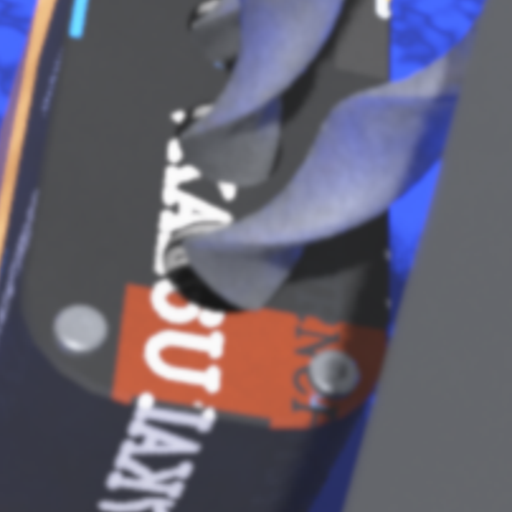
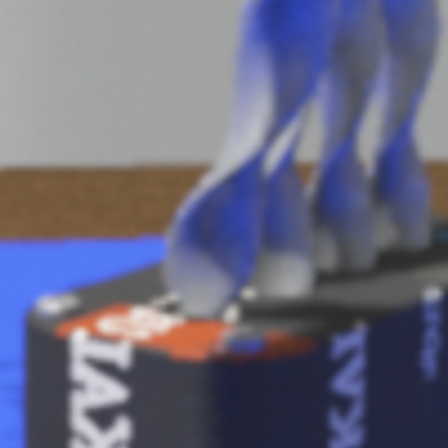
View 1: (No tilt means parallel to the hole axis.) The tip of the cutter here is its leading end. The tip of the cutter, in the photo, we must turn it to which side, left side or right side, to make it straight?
right
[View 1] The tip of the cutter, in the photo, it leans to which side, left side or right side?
left
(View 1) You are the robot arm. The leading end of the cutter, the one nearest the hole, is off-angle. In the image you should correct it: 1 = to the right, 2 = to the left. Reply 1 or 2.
1
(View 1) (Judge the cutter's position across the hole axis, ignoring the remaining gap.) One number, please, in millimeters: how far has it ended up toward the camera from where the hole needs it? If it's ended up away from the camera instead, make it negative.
+2.0 mm
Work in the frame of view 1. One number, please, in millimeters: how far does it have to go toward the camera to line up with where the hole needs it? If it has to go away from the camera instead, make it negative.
-2.0 mm
